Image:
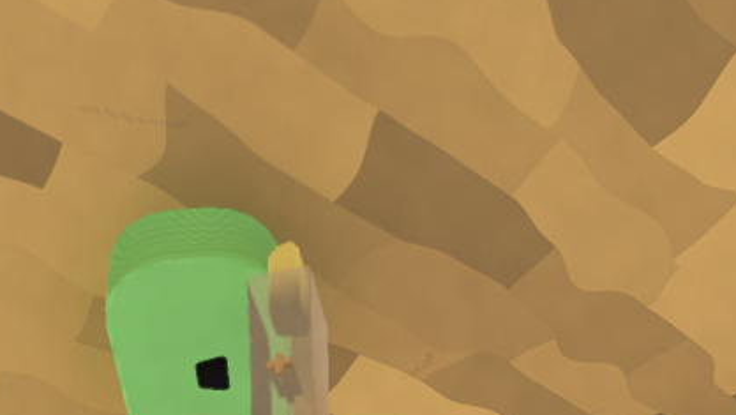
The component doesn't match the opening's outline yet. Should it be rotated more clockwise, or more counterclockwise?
It should be rotated more clockwise.
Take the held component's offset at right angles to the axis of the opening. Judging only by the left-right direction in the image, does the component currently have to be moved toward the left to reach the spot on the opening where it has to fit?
Yes
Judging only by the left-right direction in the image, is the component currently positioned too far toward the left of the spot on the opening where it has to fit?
No
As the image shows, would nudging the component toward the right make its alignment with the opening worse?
Yes
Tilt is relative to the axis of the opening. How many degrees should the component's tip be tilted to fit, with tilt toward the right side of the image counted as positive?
-5°
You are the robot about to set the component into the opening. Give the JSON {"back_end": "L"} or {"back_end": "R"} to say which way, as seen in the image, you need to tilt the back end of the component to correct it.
{"back_end": "R"}
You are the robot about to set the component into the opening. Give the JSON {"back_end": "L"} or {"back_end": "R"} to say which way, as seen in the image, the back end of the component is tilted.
{"back_end": "L"}
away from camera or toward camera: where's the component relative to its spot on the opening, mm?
toward camera, 23.8 mm
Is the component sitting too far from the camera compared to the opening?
No
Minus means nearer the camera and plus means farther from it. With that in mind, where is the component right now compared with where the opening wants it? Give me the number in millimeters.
-23.8 mm
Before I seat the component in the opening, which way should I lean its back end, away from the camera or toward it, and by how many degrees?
Toward the camera, by 9 degrees.
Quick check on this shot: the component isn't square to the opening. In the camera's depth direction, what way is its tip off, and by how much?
Toward the camera, 9°
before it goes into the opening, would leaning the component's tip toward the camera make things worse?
yes
